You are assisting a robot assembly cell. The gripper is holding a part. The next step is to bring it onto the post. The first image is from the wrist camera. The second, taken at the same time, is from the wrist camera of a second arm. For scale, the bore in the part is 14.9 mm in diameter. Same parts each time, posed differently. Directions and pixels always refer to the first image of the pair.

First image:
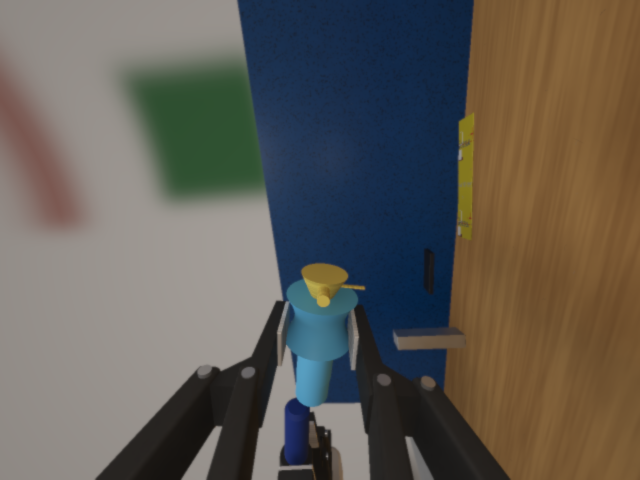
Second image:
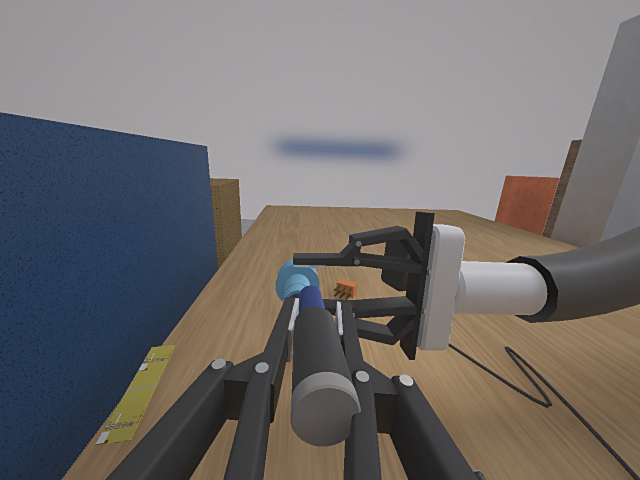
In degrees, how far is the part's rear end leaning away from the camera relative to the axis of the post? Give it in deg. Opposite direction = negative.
0
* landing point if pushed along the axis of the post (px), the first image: [311, 394]
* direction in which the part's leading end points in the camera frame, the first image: [-0.09, 0.95, 0.31]

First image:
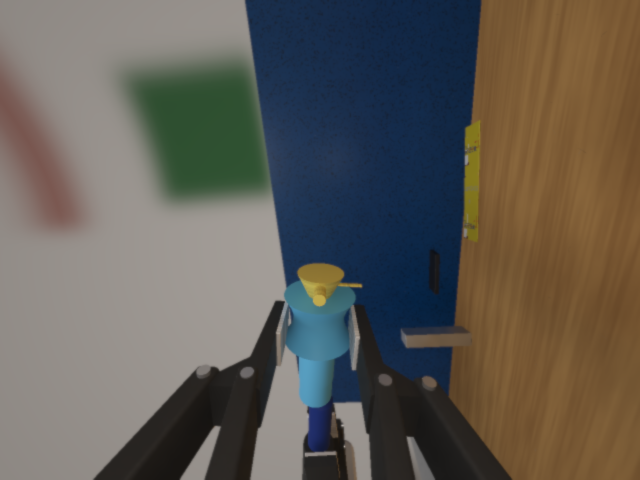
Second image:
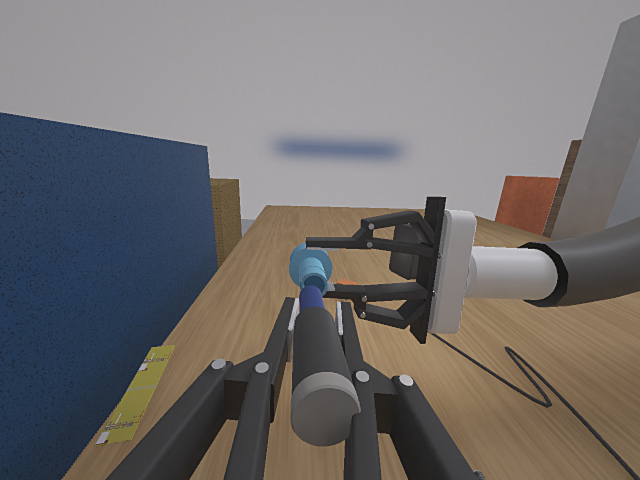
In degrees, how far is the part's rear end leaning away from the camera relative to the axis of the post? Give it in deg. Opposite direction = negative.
0
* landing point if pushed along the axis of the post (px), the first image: [314, 400]
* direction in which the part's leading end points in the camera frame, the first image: [-0.04, 0.95, 0.30]
